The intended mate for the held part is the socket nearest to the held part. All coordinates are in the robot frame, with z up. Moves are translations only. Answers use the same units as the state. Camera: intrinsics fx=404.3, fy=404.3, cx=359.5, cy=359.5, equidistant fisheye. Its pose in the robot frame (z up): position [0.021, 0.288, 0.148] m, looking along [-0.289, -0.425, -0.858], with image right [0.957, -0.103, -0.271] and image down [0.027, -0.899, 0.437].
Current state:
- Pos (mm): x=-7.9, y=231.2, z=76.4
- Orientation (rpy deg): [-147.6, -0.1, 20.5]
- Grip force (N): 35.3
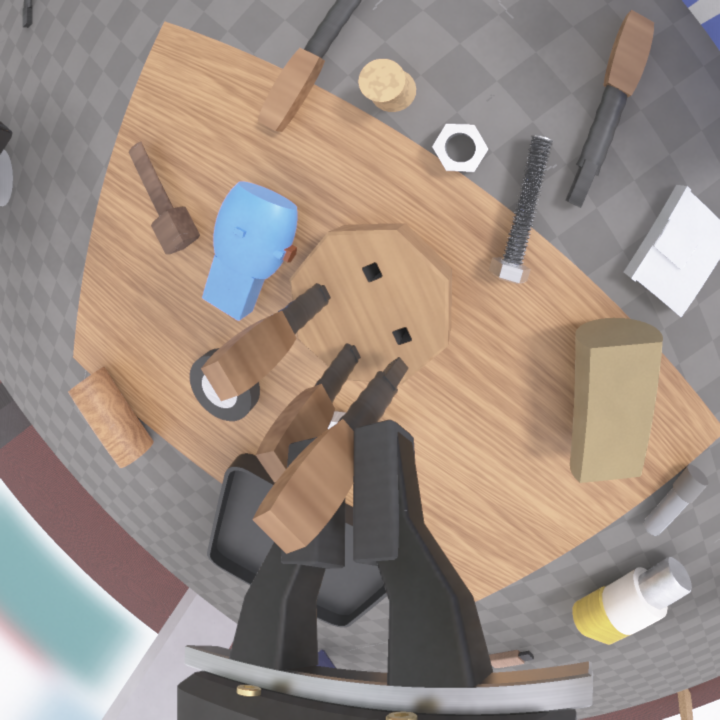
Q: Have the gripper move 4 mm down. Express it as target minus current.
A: x=0.0, y=0.0, z=-4.0

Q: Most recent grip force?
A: 35.3 N
